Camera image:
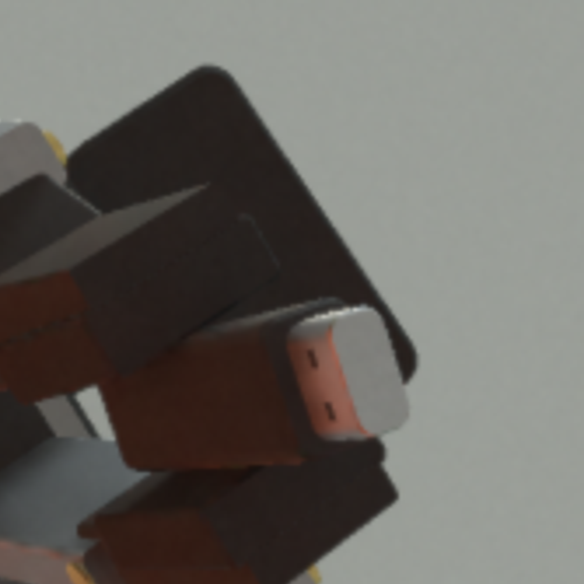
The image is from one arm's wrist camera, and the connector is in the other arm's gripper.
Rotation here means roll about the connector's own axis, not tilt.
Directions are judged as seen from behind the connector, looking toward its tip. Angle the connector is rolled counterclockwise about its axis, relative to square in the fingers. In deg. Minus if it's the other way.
13
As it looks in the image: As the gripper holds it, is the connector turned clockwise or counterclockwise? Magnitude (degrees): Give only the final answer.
13° clockwise
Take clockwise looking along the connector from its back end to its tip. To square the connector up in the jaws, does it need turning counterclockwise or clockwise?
Clockwise
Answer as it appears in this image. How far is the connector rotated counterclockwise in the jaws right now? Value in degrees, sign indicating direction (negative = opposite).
-13
